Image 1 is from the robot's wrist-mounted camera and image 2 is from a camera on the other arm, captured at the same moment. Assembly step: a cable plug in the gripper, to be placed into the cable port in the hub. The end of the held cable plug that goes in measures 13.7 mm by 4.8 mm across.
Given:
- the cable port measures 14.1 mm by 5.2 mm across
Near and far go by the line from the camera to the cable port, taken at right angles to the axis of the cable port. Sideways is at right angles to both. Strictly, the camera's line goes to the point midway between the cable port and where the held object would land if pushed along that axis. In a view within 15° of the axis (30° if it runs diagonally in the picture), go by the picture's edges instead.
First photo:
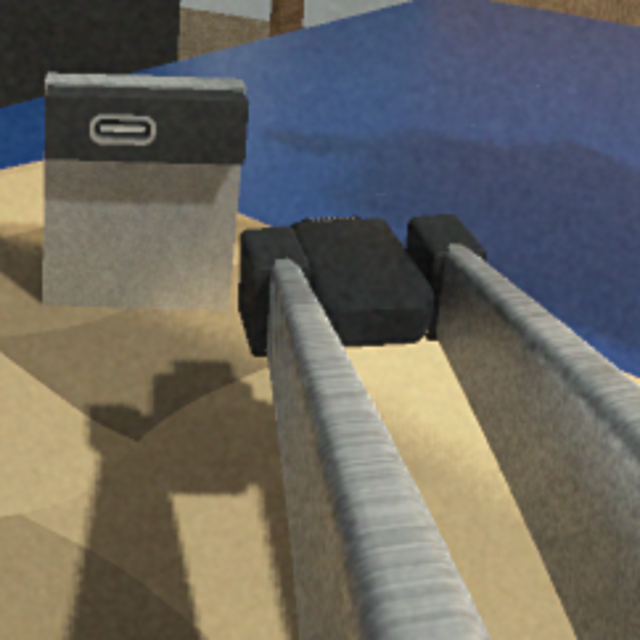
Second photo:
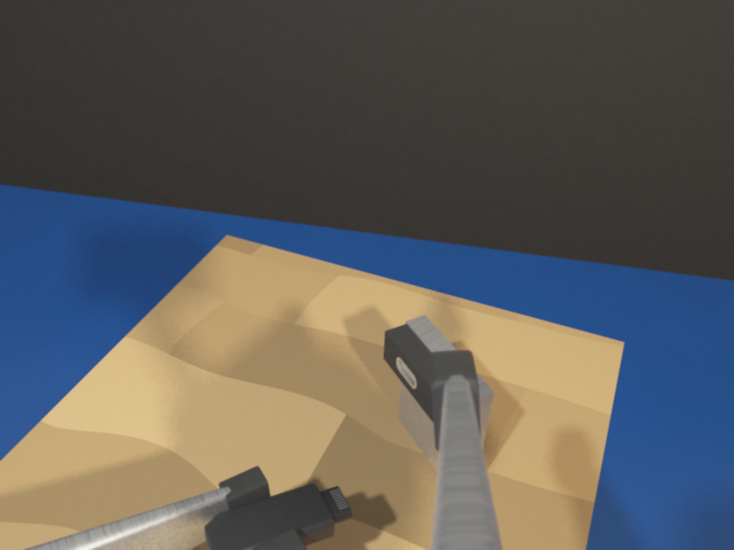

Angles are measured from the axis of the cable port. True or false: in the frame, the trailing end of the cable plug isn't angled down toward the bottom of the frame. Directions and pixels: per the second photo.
True
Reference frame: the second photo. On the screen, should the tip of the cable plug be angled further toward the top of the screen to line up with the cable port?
Yes
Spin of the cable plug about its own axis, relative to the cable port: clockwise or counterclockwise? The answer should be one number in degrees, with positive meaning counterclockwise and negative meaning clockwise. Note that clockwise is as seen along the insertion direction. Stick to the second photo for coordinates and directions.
5
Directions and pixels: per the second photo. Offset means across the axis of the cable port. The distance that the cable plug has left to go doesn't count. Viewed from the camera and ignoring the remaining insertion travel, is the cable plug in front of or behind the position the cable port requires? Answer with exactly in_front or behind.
in_front
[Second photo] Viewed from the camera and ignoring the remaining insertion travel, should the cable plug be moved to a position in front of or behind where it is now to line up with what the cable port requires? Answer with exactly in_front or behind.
behind
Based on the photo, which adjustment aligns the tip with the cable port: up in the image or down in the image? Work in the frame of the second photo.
Up
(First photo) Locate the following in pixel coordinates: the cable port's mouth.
(122, 129)
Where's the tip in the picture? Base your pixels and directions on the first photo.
(331, 228)
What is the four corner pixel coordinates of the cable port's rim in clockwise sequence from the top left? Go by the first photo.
(94, 118), (151, 120), (150, 140), (93, 139)
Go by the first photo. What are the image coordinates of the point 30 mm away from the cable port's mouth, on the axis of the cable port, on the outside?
(124, 169)
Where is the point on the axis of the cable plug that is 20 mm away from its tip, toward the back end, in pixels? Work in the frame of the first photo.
(349, 262)
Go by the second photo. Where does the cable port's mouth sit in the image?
(406, 372)
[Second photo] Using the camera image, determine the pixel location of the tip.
(344, 501)
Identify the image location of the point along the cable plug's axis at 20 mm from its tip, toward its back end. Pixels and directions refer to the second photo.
(291, 519)
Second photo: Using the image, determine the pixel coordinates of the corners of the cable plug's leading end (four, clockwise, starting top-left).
(337, 483), (352, 511), (352, 520), (336, 492)
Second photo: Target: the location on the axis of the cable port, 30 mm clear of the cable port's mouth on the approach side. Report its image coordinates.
(342, 396)
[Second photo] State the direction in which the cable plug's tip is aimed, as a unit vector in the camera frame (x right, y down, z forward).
[0.90, -0.19, 0.39]
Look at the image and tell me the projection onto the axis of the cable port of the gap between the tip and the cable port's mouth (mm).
49.9
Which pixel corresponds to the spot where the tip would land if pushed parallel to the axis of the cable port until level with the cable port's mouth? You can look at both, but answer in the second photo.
(460, 451)
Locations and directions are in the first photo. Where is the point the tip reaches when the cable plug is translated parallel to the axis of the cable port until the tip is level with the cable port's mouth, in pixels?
(288, 151)
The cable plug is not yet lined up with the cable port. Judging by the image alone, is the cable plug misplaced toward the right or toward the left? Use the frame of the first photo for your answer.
Toward the right
